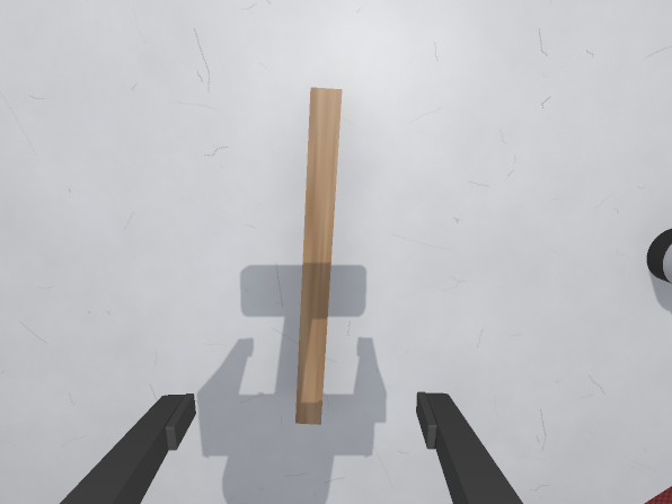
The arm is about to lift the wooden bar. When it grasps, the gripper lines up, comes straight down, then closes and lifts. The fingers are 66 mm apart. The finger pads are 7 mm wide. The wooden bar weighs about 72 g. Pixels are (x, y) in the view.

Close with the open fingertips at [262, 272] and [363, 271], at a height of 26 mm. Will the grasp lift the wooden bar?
Yes
